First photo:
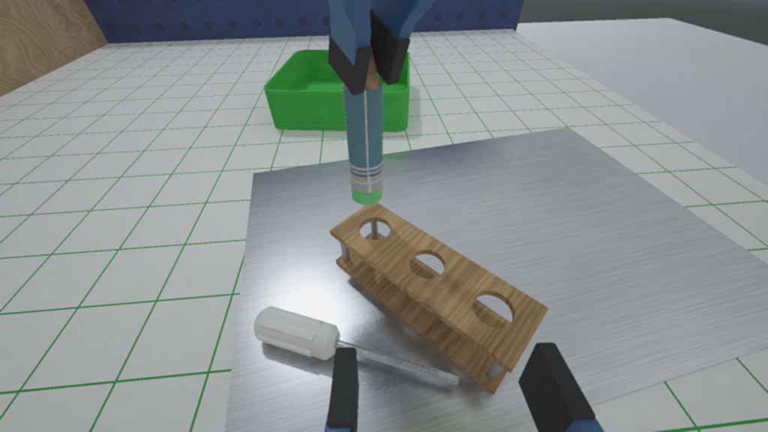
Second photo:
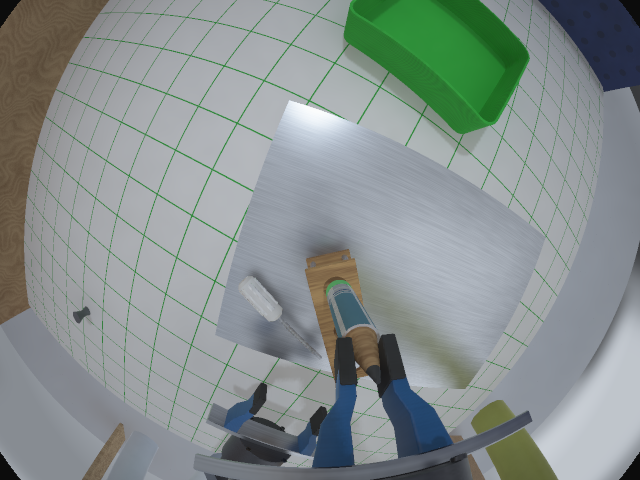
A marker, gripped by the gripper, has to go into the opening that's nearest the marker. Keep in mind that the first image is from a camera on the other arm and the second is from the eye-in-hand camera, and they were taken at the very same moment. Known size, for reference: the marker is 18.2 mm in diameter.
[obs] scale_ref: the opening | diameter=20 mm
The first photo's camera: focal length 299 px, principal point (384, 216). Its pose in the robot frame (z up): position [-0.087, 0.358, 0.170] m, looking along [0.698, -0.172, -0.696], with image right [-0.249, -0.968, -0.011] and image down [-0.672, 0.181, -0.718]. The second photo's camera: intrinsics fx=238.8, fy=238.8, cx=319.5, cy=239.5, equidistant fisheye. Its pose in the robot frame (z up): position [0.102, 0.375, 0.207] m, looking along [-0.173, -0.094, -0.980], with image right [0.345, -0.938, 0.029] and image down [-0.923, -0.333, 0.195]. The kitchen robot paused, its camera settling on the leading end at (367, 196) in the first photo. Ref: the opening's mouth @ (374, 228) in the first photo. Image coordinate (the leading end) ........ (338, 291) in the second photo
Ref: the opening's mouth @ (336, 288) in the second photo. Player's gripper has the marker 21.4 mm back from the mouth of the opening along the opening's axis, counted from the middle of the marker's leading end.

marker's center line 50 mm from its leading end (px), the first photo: (363, 113)
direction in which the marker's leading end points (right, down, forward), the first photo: [0.00, 0.76, 0.65]
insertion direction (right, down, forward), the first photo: [0.01, 0.72, 0.70]
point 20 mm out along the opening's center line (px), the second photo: (338, 299)
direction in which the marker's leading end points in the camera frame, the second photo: [-0.08, -0.15, 0.99]
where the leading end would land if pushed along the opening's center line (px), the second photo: (335, 280)
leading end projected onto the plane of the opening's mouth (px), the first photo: (368, 222)
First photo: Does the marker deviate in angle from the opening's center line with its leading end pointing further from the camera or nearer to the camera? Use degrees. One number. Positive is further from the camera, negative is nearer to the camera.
-3.7
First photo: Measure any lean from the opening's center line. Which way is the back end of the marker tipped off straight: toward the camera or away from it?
The back end is tipped away from the camera.
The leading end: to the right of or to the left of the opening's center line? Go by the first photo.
left
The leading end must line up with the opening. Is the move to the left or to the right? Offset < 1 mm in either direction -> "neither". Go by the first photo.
right
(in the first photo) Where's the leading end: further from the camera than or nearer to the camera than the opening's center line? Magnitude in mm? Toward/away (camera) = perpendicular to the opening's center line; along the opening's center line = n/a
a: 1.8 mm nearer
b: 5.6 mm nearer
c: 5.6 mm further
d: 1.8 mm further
c
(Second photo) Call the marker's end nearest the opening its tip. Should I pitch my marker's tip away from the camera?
No.
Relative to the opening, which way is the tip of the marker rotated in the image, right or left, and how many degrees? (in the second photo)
Left, 3.4 degrees
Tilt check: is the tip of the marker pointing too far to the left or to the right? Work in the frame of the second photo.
left
